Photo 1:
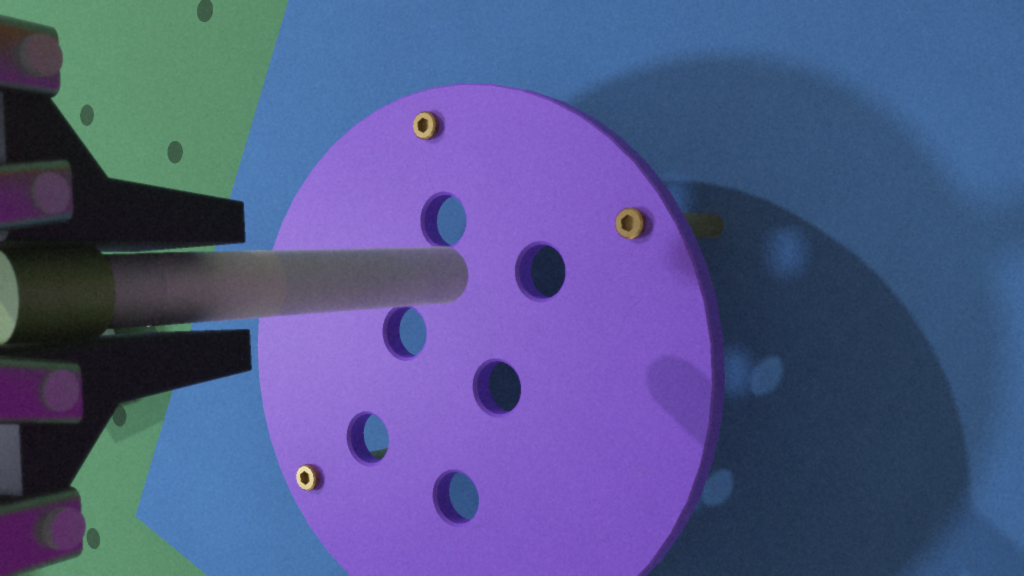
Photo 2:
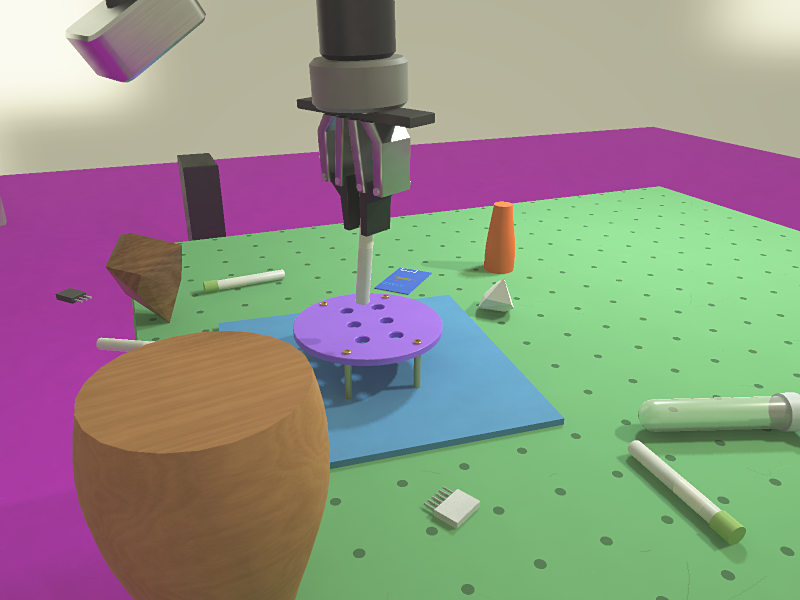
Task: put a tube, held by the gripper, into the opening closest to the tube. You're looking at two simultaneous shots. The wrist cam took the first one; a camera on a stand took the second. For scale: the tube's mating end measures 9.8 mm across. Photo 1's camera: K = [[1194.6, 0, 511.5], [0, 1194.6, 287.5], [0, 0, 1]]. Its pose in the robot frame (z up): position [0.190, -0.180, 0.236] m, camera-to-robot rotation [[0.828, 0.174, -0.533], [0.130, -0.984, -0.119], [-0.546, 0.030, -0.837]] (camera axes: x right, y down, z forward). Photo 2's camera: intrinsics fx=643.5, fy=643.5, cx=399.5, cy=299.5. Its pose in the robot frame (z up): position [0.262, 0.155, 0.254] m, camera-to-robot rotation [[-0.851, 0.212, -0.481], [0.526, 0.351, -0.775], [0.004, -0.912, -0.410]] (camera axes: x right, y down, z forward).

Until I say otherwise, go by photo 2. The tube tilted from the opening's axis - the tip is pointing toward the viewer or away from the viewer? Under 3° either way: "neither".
toward
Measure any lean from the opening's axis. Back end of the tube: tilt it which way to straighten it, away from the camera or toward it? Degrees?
Toward the camera, 5°
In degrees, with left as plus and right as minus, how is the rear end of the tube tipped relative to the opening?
-5°
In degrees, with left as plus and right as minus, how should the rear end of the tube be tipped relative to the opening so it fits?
+5°
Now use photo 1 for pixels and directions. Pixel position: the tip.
(449, 274)
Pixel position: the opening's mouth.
(540, 271)
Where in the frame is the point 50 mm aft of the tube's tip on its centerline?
(206, 286)
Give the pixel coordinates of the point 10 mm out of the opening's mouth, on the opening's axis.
(511, 272)
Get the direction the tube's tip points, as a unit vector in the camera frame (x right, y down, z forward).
[0.64, -0.04, 0.77]
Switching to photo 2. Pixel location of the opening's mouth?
(362, 339)
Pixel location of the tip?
(362, 302)
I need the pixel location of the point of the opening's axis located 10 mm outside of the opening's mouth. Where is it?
(361, 326)
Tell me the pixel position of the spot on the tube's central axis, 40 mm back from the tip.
(365, 246)
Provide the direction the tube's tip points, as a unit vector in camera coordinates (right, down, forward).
[-0.08, 0.94, 0.33]
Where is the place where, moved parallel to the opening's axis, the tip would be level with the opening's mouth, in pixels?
(362, 339)
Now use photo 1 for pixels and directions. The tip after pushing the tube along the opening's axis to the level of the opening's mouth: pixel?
(536, 271)
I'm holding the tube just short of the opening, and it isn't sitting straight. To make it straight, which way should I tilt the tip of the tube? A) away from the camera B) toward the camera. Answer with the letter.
A
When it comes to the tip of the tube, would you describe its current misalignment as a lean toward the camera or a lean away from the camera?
Toward
